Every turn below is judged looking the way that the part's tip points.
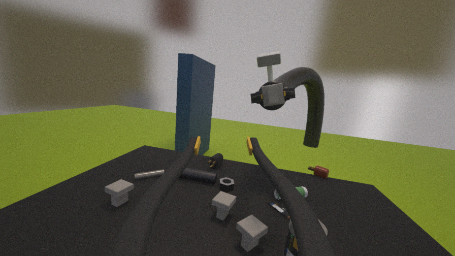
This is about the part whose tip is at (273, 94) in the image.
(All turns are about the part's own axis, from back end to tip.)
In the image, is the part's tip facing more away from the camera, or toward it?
Toward
